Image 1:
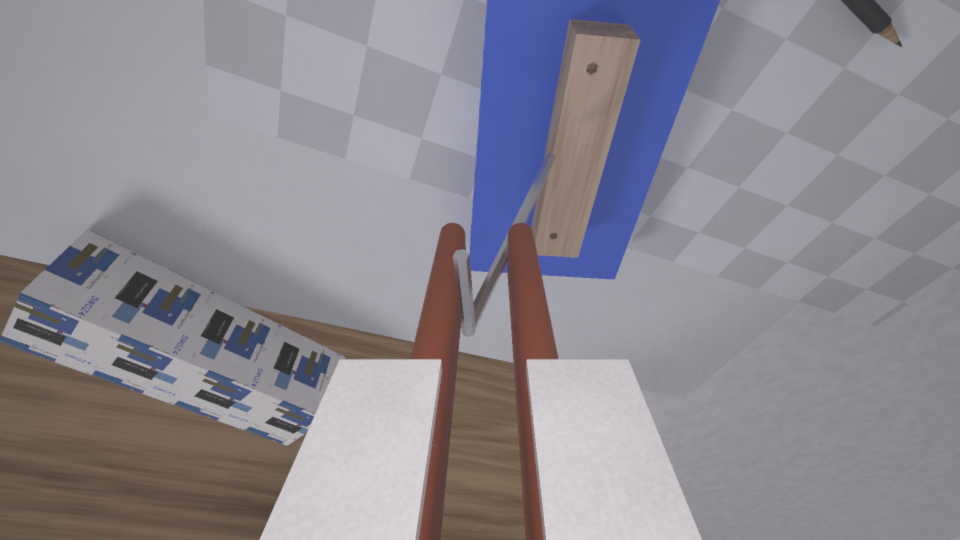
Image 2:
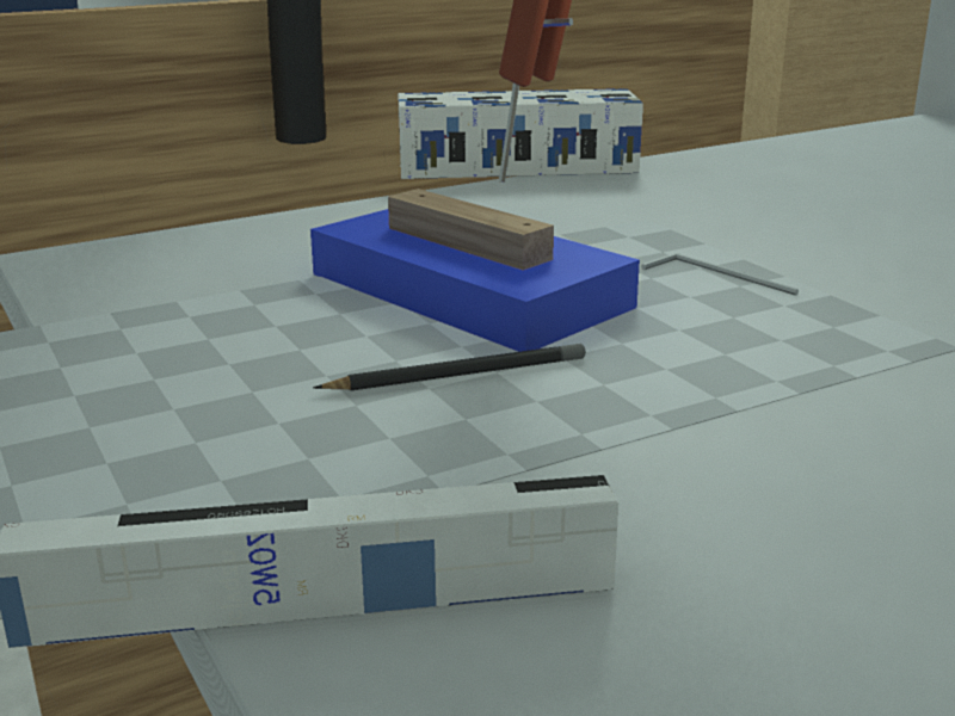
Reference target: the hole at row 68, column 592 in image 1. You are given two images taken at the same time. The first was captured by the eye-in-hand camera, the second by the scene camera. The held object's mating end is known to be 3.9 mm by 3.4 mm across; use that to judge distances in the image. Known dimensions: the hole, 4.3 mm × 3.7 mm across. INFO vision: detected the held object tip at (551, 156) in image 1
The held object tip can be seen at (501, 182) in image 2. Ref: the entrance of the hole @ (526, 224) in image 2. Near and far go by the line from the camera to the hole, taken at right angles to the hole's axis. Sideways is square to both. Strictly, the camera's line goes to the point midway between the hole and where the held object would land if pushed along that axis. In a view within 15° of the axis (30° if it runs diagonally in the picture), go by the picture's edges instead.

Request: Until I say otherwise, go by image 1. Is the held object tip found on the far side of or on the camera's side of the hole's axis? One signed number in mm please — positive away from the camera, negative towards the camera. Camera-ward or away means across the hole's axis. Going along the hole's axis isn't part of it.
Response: 21
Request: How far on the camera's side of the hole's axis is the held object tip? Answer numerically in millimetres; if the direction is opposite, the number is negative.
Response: -21
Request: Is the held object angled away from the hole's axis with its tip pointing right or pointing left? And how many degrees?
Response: 22° right
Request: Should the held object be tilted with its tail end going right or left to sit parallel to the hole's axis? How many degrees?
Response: 22° right
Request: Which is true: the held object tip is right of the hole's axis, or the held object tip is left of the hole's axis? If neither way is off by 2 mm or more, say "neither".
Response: Left
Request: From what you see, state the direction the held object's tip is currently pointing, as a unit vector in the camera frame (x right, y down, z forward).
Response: [0.36, -0.70, 0.61]
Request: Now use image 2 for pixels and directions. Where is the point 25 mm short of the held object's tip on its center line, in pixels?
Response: (508, 135)
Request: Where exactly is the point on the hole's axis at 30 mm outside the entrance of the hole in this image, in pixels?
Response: (527, 166)
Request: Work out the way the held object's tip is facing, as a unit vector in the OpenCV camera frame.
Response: [-0.15, 0.99, 0.06]
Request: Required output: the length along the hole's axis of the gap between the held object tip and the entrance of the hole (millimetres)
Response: 15
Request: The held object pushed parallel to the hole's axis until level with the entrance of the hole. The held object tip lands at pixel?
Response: (501, 208)
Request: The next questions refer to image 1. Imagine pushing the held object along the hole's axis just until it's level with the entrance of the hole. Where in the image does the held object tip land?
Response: (548, 138)
